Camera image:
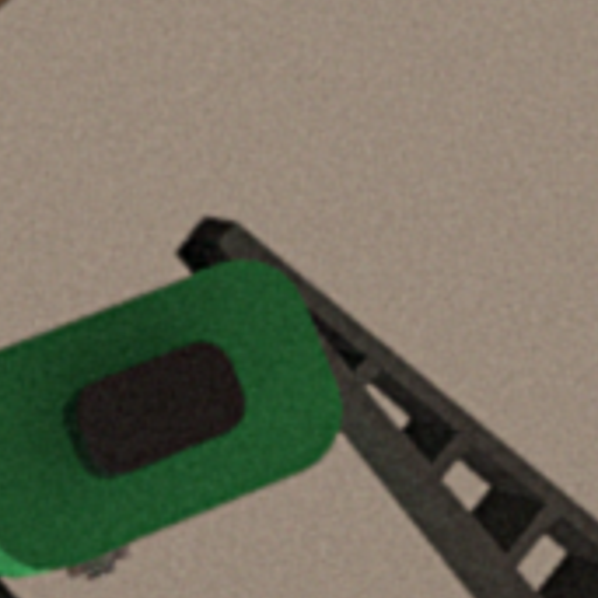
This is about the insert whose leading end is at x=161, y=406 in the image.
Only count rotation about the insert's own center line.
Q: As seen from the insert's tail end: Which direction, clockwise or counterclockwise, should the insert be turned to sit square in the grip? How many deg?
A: 26.0° clockwise

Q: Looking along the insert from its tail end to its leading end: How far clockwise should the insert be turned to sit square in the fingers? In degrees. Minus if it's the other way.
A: 26.0

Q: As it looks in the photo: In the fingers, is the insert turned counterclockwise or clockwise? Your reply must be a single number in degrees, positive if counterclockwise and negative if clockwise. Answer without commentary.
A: -26.0
